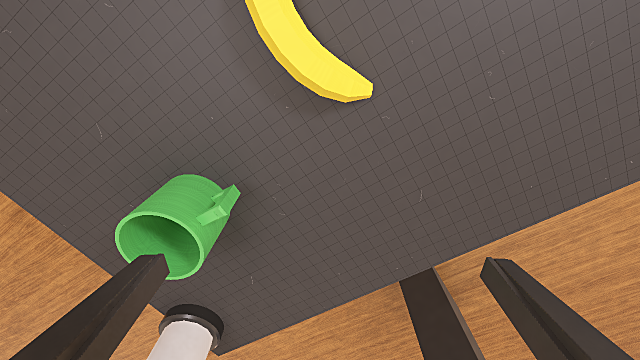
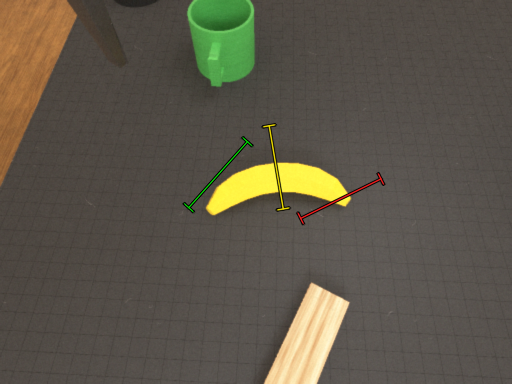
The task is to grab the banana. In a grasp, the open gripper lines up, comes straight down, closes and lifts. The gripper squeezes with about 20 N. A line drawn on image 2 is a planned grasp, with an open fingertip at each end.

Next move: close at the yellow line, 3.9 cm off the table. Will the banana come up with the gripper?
No.
